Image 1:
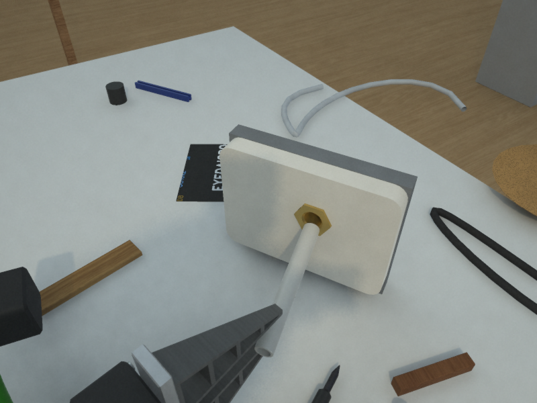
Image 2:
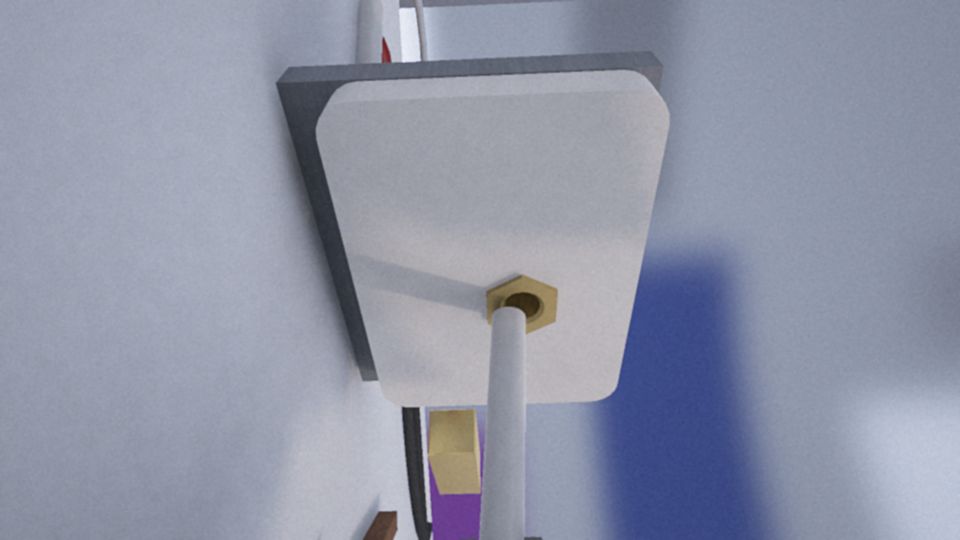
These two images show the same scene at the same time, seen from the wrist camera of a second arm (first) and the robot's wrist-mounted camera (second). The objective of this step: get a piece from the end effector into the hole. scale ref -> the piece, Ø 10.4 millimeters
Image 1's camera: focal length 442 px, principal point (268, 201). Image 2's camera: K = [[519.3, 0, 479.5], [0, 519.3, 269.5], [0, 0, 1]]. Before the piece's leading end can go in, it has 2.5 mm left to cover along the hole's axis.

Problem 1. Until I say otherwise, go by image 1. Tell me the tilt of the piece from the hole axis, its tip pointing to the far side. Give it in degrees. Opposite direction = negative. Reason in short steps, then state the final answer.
If it were straight, the piece would be seen about 49° from end-on
It's seen about 51° from end-on
Its tail end leans 51 - 49 = 2° to the far side, so its tip points to the near side
So: -2
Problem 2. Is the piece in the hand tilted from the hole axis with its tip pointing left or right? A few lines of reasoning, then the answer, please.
Tip at (311, 228)
50 mm back along its center line: (286, 293)
If it were straight, that would be at (275, 285)
The difference has a component of 13.2 px right
At about 1.81 px/mm, that's 13.2 / 1.81 = 7.3 mm
Its tail end leans asin(7.3 / 50) = 8° that way, so its tip points left
So: left
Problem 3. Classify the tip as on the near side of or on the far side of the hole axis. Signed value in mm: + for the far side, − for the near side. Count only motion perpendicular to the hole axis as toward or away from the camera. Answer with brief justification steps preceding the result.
Image 1: tip at (311, 228), hole at (312, 220)
Image 2: tip at (508, 317), hole at (521, 308)
Let g be the gap along the axis, d the offset away from image 1's camera, and s the offset to the right in image 1
s ≈ 2.5 mm
In image 1 it looks 4.3 mm out along the axis: 0.74 g + 0.67 d = 4.3
In image 2 it looks 2.3 mm out along the axis: 0.69 g - 0.29 d + 0.66 s = 2.3
Solving: g = 2.5 mm, d = 3.7 mm
So: 3.7
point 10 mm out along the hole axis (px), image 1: (305, 231)
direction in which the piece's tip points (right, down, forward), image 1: [0.34, -0.68, 0.65]
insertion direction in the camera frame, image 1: [0.46, -0.59, 0.66]
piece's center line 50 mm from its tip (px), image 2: (503, 479)
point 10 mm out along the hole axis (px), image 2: (524, 332)
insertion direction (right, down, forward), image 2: [-0.01, -0.64, 0.77]
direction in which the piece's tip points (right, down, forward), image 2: [0.06, -0.73, 0.68]
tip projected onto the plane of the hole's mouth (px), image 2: (508, 311)
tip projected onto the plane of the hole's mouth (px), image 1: (313, 226)
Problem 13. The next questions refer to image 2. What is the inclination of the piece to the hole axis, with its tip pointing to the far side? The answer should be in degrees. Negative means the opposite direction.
-7
